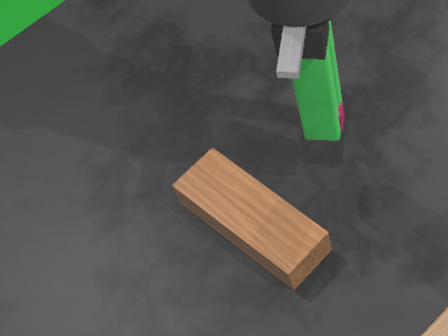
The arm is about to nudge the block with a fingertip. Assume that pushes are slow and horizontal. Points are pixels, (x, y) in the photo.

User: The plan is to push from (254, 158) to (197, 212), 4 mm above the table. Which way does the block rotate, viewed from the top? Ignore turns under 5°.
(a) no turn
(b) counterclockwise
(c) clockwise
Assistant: b
